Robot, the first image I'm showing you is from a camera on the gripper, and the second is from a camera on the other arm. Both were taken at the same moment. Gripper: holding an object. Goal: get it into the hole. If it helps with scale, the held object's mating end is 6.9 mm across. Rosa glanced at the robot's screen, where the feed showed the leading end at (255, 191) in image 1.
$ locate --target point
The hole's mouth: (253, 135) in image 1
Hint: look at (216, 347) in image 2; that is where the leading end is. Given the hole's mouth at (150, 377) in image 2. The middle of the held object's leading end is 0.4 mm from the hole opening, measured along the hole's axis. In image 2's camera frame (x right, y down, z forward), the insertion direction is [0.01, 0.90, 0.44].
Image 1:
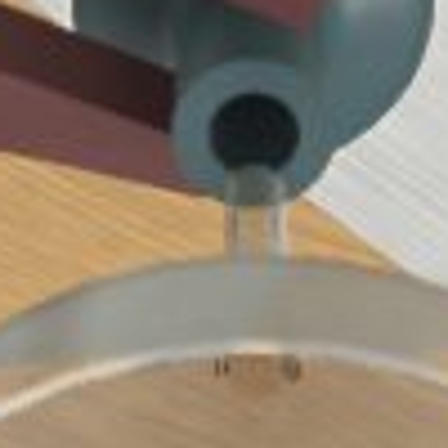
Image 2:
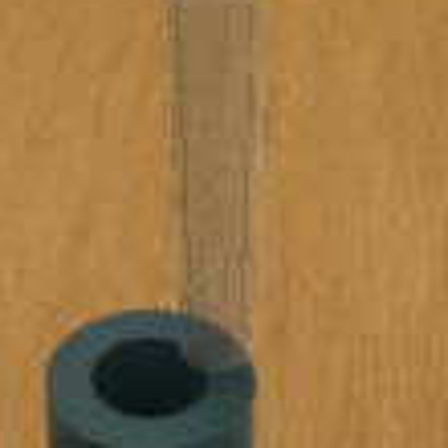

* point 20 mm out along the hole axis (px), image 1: (254, 239)
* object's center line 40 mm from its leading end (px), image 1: (258, 430)
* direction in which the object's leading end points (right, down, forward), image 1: [0.01, -0.26, 0.96]
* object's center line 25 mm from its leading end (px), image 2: (215, 60)
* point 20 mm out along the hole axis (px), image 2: (147, 148)
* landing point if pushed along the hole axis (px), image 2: (216, 351)
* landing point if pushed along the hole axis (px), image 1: (255, 189)

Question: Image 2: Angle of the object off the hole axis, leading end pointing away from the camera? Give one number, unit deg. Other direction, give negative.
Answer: 0

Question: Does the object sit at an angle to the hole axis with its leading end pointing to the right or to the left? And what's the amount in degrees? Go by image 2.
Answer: right, 1°

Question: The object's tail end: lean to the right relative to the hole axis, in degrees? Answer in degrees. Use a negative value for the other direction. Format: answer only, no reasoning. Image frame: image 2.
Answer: -1

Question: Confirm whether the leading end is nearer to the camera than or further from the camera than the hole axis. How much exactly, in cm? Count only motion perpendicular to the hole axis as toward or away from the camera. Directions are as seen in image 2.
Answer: further, 0.3 cm

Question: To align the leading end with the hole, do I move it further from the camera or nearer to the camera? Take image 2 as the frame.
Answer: nearer
